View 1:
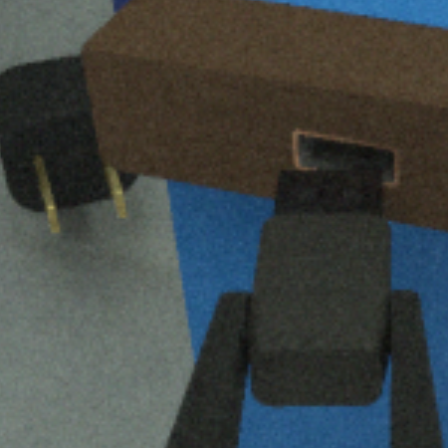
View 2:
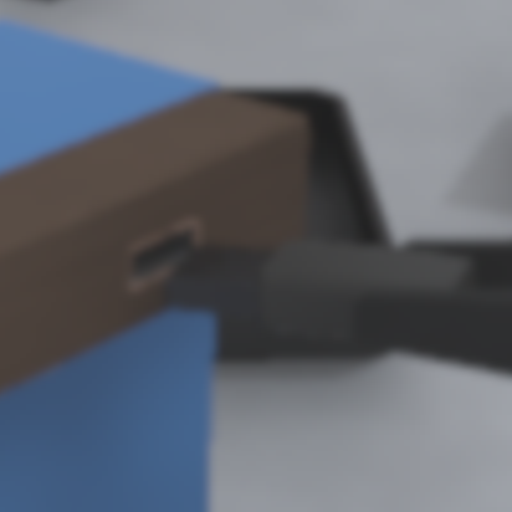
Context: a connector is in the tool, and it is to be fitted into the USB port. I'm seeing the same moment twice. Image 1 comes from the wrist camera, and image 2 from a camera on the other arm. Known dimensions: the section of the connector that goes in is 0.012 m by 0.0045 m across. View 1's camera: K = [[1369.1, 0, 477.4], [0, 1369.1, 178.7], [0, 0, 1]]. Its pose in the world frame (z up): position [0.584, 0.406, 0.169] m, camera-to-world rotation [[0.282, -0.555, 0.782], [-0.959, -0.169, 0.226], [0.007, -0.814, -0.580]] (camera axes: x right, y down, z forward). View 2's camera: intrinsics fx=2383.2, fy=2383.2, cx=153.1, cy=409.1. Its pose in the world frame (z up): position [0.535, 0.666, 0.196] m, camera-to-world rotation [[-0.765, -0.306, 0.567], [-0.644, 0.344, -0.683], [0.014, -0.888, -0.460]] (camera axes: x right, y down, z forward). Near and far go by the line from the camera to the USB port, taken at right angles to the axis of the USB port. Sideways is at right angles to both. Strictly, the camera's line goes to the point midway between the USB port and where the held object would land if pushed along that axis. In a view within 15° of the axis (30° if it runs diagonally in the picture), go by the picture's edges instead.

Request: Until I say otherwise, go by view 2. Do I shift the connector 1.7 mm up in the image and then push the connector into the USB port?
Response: Not yet. Tilt the connector's rear end 14° down in the image and 15° towards the camera, pivoting on its leading end. Then make that move, and push it straight in.
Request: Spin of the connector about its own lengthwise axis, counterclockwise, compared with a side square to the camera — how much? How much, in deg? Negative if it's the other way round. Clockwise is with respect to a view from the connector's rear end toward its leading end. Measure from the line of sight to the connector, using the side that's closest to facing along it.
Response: 22
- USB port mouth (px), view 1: (345, 158)
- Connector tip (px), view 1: (331, 185)
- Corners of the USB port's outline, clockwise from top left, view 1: (296, 133), (394, 150), (395, 183), (299, 166)
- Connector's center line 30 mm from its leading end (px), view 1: (319, 343)
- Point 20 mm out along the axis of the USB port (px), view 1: (278, 260)
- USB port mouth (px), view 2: (162, 254)
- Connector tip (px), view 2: (180, 275)
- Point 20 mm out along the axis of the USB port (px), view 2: (291, 299)
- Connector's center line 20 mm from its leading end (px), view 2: (336, 289)
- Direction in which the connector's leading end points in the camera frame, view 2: [-0.93, -0.10, 0.35]
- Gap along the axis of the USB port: 3.4 mm
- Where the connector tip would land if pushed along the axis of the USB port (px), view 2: (159, 268)
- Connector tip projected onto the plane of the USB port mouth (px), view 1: (342, 169)
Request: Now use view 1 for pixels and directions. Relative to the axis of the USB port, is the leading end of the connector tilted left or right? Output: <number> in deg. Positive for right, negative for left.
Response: -14
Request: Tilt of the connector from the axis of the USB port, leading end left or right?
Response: Left
